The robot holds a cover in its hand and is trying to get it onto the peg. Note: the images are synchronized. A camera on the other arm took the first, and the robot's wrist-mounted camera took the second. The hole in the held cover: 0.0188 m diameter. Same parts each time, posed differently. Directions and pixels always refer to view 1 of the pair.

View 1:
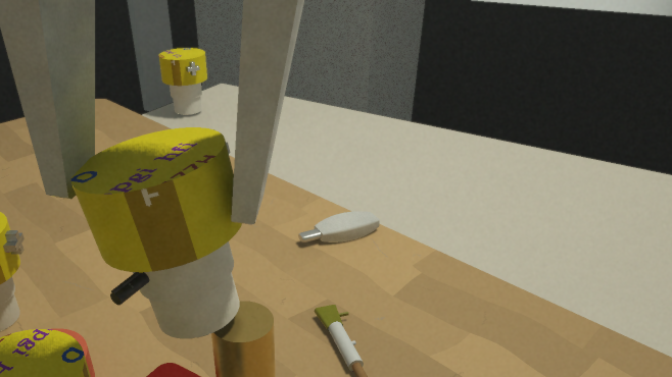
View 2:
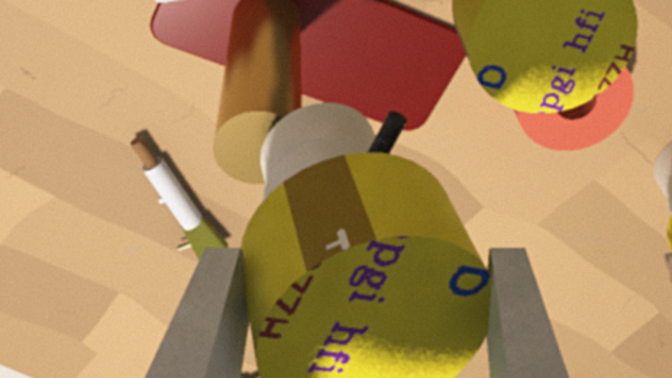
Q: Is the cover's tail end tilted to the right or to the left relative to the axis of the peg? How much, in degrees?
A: Left, 9°
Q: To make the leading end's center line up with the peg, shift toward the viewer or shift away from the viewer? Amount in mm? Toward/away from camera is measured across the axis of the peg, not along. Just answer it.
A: Toward, 3.5 mm
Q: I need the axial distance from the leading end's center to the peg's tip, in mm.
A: 2.1 mm

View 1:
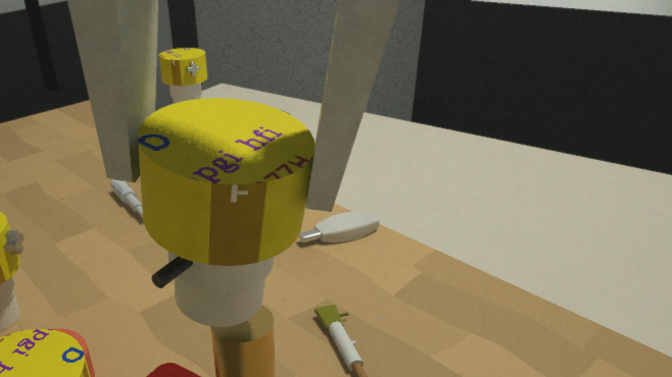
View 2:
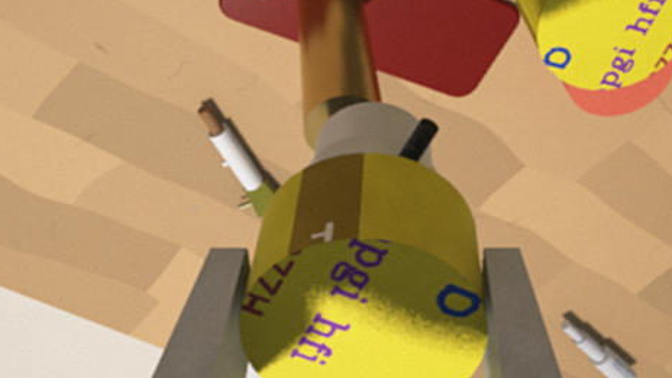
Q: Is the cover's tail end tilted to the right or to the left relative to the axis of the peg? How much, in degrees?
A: Right, 6°
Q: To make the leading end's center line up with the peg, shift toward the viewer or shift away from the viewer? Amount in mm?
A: Away, 1.7 mm
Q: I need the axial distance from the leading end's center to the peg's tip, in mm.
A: 11.3 mm

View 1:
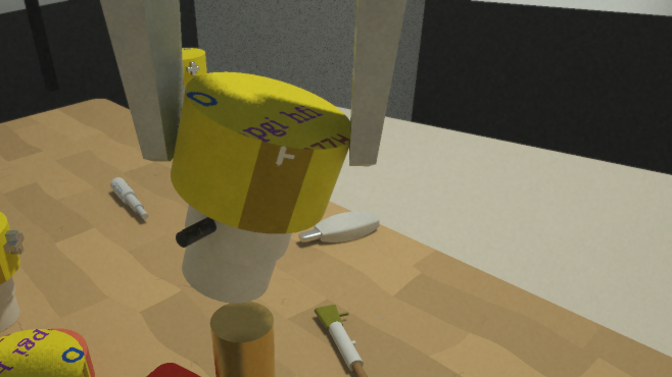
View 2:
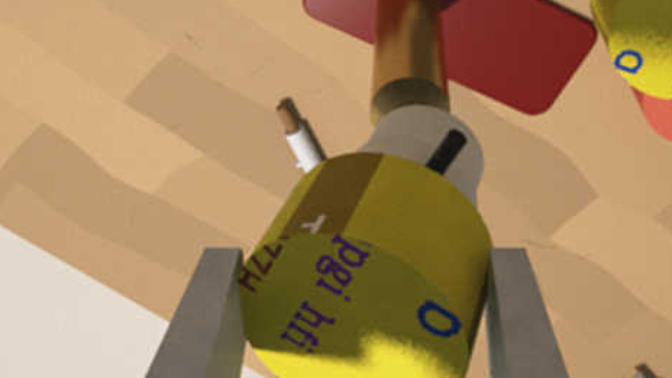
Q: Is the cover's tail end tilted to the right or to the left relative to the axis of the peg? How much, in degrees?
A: Right, 16°
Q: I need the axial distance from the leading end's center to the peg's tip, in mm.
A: 16.8 mm

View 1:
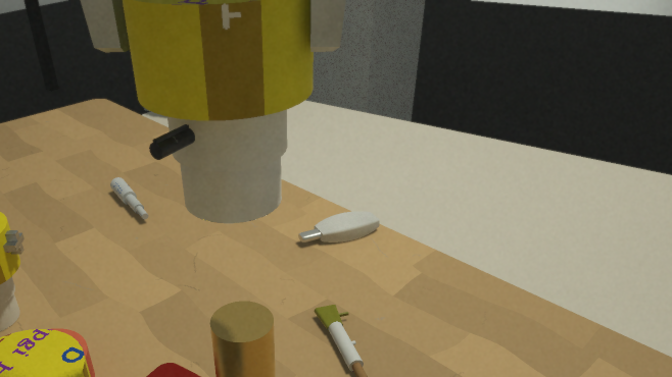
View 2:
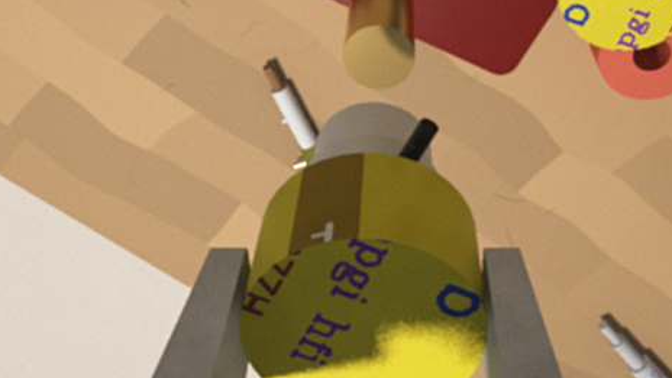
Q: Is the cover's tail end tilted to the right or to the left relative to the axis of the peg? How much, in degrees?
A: 0°
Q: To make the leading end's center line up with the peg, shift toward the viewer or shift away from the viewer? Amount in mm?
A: 0.0 mm
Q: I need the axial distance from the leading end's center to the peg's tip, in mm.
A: 39.3 mm

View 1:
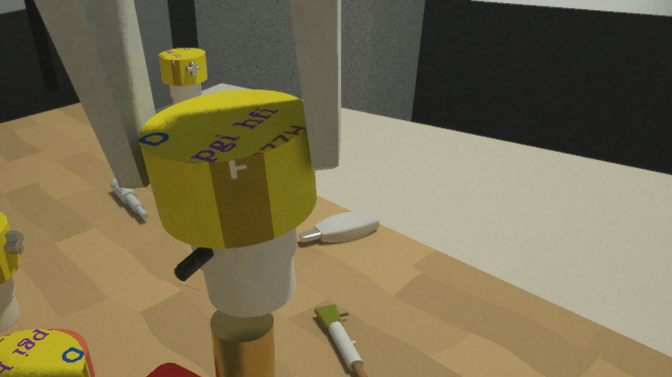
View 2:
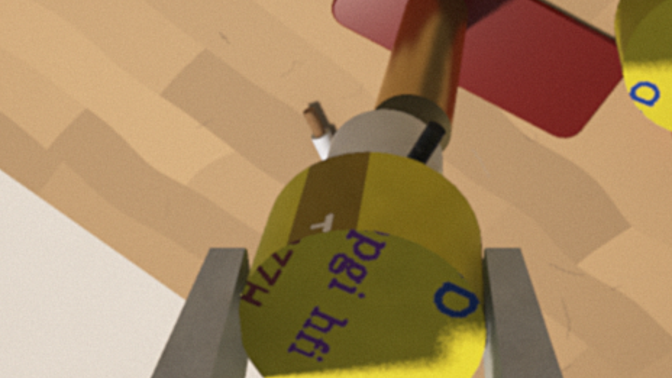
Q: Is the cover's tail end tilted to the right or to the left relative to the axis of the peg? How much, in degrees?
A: Left, 5°
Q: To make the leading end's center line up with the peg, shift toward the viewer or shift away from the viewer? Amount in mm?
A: Away, 1.4 mm
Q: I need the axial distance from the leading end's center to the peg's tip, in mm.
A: 12.6 mm
